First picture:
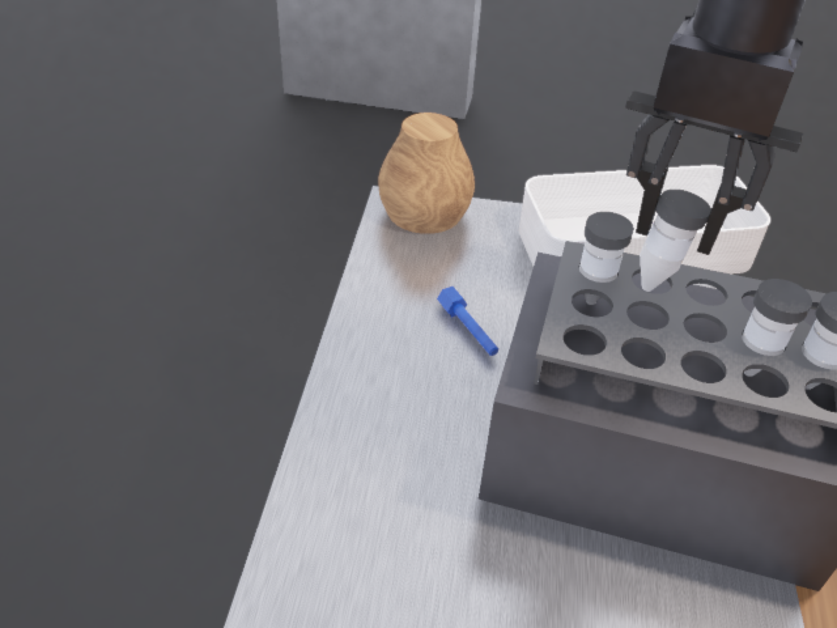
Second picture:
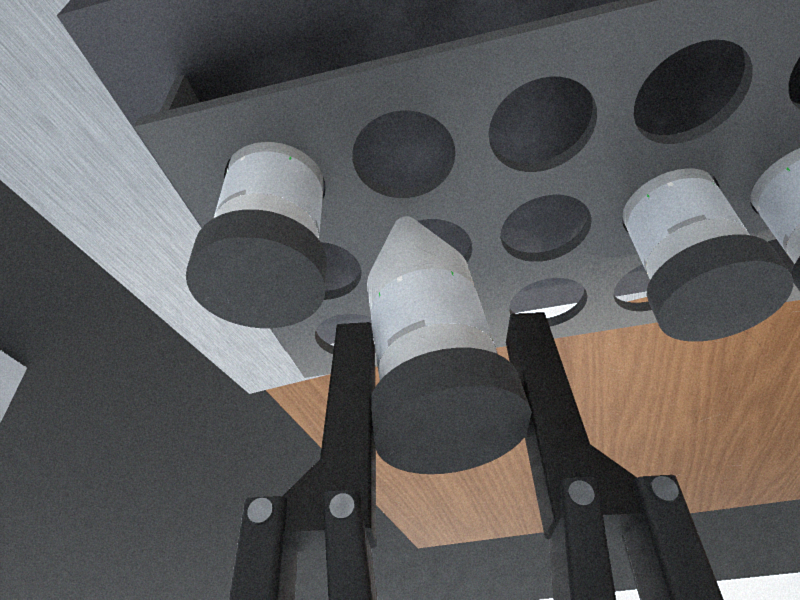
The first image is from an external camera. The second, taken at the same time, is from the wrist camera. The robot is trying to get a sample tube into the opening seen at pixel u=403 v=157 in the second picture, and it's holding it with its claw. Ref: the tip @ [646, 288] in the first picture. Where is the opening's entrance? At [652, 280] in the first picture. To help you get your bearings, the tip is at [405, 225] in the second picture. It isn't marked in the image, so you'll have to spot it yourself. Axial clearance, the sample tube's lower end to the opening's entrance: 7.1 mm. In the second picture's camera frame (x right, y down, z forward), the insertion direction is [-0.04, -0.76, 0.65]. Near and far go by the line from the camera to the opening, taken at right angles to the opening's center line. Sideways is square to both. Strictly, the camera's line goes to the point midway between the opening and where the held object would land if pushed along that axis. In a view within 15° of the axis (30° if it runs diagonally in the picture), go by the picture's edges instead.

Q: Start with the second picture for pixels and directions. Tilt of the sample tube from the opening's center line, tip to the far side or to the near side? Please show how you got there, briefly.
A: If it were straight, the sample tube would be seen about 42° from end-on
It's seen about 38° from end-on
Its rear end leans 42 - 38 = 4° to the near side, so its tip points to the far side
Answer: far side
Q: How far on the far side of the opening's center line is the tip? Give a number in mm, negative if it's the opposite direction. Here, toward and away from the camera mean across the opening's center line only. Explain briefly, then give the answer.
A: The second picture: tip at [405, 225], opening at [403, 157]
The first picture: tip at [646, 288], opening at [652, 280]
Let g be the gap along the axis, d the offset away from the second picture's camera, and s the offset to the right in the second picture
s ≈ -0.9 mm
In the second picture it looks 20.2 mm out along the axis: 0.57 g + 0.82 d = 20.2
In the first picture it looks -6.3 mm out along the axis: 0.79 g - 0.61 d - 0.03 s = -6.3
Solving: g = 7.2 mm, d = 19.7 mm
Answer: 19.7
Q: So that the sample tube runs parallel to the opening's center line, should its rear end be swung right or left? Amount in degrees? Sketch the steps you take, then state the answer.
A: Tip at [405, 225]
50 mm back along its center line: [434, 350]
If it were straight, that would be at [413, 362]
The difference has a component of 21.2 px right
At about 4.1 px/mm, that's 21.2 / 4.1 = 5.2 mm
Its rear end leans asin(5.2 / 50) = 6° that way, so its tip points left
Answer: left, 6 degrees
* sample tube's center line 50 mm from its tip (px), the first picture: [672, 231]
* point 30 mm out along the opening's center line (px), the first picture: [662, 248]
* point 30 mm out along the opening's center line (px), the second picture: [408, 228]
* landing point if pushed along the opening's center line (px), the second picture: [404, 210]
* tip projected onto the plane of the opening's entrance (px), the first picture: [644, 295]
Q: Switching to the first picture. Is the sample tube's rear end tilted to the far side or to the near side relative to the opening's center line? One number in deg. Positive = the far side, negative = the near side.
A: 4
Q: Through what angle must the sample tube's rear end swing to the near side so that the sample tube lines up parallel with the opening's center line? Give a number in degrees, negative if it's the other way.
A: 4
